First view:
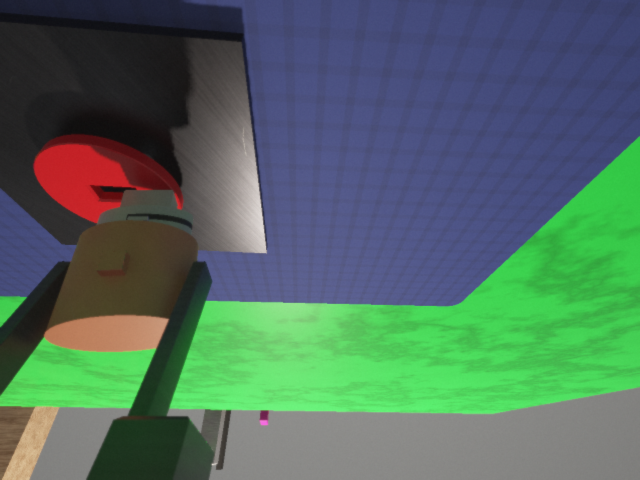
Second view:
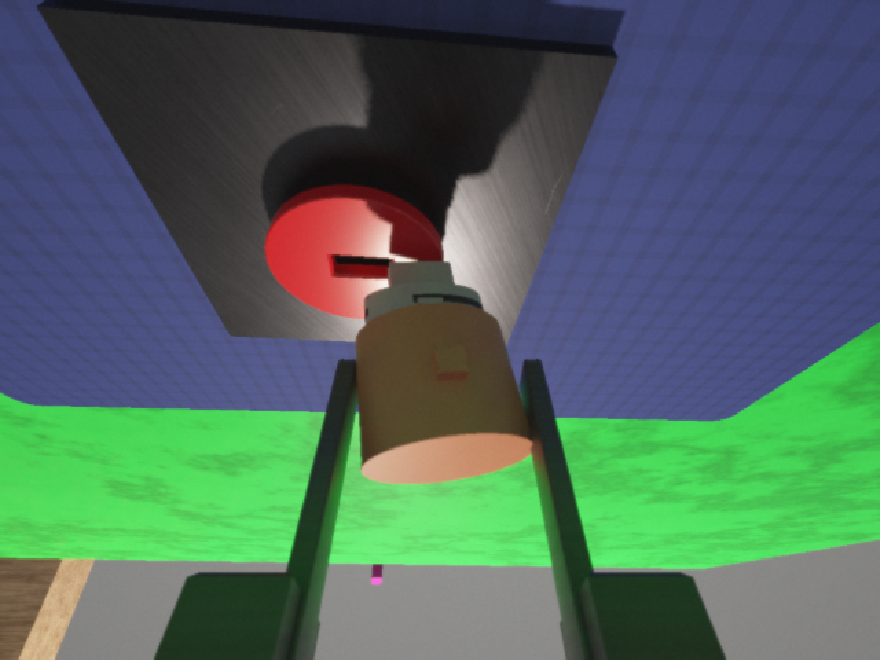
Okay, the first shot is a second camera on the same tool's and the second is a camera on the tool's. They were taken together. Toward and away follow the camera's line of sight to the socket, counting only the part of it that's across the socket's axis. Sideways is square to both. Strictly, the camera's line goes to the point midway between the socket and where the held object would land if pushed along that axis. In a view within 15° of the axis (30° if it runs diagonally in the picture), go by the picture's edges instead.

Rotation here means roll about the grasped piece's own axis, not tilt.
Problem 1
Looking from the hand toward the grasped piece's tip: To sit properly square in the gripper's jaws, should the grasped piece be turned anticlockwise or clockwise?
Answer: anticlockwise

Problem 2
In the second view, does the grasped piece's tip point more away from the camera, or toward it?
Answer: away

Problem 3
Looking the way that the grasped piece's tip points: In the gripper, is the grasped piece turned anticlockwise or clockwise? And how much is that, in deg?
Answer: clockwise, 8°
